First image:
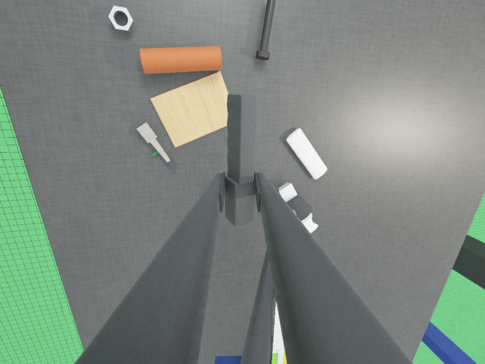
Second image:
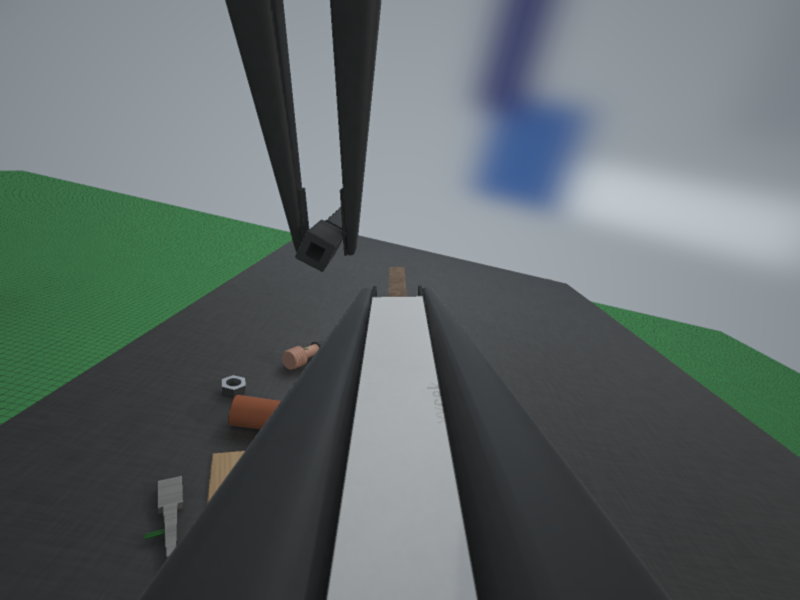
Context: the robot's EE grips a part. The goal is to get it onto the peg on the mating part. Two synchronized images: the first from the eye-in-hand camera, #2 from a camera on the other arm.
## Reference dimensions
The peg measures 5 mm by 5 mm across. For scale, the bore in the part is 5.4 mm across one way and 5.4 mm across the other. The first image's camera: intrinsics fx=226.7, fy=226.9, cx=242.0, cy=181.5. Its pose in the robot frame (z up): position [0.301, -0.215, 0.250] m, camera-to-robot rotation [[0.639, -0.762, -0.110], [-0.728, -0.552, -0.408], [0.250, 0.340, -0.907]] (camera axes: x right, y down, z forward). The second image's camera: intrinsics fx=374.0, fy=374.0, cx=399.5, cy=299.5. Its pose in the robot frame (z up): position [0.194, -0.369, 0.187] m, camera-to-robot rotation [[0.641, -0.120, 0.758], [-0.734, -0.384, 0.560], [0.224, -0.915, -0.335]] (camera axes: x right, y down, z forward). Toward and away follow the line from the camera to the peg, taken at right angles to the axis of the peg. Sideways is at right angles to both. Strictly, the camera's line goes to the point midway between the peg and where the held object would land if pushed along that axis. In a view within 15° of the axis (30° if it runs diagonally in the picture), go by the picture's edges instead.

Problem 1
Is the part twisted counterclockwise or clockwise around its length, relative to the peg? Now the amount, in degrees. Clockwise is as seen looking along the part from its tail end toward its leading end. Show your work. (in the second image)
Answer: Across its leading end, its midline runs from (300, 244) to (329, 259)
Matched to the peg, that would run from (299, 252) to (331, 252)
So it's rolled about 30° counterclockwise
So: Counterclockwise, 30°
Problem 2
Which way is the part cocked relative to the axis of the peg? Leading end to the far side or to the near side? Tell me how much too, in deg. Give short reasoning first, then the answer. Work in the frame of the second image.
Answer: Leading end at (315, 252)
50 mm back along its center line: (339, 223)
If it were straight, that would be at (336, 224)
The difference has a component of 1.4 px to the near side
At about 2.13 px/mm, that's 1.4 / 2.13 = 0.7 mm
Its tail end leans asin(0.7 / 50) = 1° that way, so its leading end points to the far side
So: Far side, 1°
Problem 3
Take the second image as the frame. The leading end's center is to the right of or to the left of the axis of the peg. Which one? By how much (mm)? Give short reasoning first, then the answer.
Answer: Leading end at (315, 252), peg at (397, 273)
Gap along the axis ≈ 0.6 mm
Pushed straight on, it lands at (314, 252)
Its miss has a component of 84.6 px left
Scale that way ≈ 2.96 px/mm
Offset = 84.6 / 2.96 = 28.6 mm
So: Left, 28.6 mm
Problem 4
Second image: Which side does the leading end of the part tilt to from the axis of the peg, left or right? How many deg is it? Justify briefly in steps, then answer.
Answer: Leading end at (315, 252)
50 mm back along its center line: (339, 223)
If it were straight, that would be at (336, 224)
The difference has a component of 2.9 px right
At about 2.21 px/mm, that's 2.9 / 2.21 = 1.3 mm
Its tail end leans asin(1.3 / 50) = 1° that way, so its leading end points left
So: Left, 1°
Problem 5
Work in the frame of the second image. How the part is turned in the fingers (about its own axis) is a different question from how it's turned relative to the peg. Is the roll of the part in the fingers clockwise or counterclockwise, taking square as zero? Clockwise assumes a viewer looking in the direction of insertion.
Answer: Counterclockwise
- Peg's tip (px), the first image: (291, 211)
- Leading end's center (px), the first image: (239, 218)
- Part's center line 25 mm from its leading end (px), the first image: (240, 171)
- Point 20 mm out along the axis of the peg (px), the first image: (294, 176)
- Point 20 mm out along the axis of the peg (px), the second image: (396, 257)
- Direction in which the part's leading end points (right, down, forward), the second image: [-0.02, 0.38, -0.92]
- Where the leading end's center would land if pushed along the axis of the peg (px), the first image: (239, 219)
